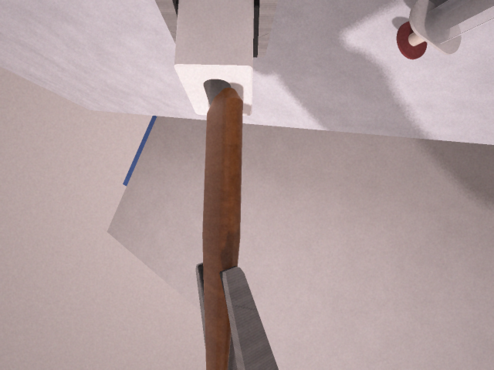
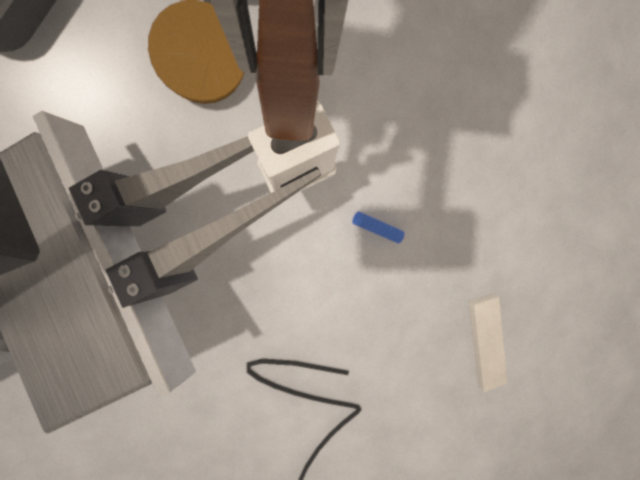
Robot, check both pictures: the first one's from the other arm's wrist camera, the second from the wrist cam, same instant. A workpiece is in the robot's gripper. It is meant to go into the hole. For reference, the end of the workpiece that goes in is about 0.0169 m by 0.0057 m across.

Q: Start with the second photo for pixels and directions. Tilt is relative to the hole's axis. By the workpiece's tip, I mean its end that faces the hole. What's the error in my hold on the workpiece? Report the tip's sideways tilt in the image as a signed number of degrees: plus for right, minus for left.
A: -3°

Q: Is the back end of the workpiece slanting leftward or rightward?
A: It slants rightward.

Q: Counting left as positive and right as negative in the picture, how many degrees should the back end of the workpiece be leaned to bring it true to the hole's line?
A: 3°

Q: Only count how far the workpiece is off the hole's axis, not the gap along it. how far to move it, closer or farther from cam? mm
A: closer, 1.0 mm

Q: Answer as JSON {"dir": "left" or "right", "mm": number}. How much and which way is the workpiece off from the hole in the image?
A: {"dir": "left", "mm": 1.7}

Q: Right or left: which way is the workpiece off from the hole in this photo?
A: It's off to the left.

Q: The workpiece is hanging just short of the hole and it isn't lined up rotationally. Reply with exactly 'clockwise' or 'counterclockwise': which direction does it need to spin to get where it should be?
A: counterclockwise

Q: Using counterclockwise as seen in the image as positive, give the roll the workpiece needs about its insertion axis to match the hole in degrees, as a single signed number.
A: 28

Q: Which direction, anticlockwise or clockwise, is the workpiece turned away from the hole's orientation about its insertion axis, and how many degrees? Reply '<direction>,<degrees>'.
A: clockwise,28
